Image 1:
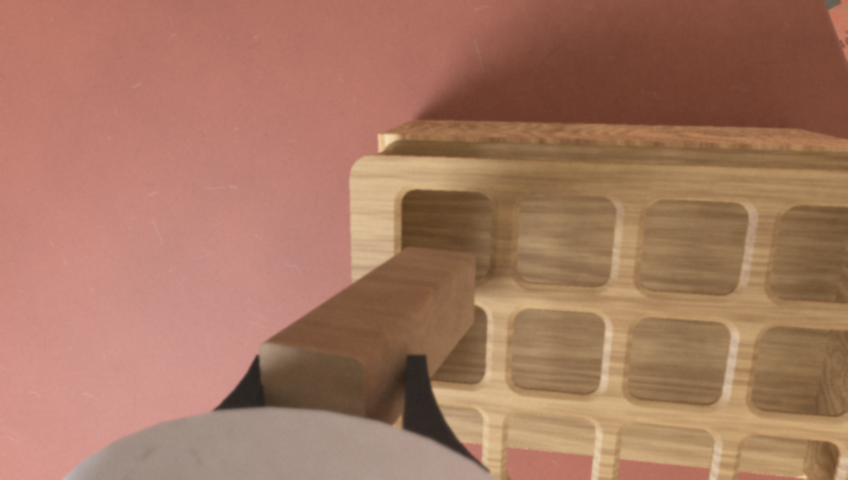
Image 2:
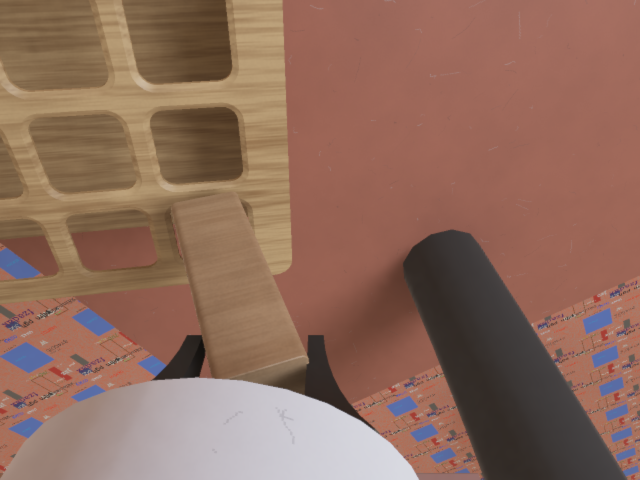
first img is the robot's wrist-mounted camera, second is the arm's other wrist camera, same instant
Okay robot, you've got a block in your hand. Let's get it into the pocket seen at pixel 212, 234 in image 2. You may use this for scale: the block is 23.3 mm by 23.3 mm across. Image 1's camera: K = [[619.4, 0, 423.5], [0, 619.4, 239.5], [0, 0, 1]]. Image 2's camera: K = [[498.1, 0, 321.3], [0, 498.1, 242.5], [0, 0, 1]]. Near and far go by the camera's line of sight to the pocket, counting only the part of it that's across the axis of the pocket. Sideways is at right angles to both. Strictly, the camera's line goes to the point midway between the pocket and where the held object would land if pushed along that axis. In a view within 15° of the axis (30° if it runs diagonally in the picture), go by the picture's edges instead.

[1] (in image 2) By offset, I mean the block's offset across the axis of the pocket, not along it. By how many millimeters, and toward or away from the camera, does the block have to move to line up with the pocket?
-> 13.2 mm away from the camera.
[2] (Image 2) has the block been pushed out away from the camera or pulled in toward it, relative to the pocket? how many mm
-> pulled in toward the camera, 13.2 mm
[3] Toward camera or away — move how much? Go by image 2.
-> 13.2 mm away from the camera.
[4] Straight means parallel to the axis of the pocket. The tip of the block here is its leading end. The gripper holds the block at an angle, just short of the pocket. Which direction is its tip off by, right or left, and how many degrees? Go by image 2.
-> Left, 11 degrees
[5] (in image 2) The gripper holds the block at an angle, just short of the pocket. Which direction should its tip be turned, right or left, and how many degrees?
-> Right, 11 degrees
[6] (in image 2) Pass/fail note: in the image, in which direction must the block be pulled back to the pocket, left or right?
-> Right
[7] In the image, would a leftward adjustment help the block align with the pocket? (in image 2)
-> No
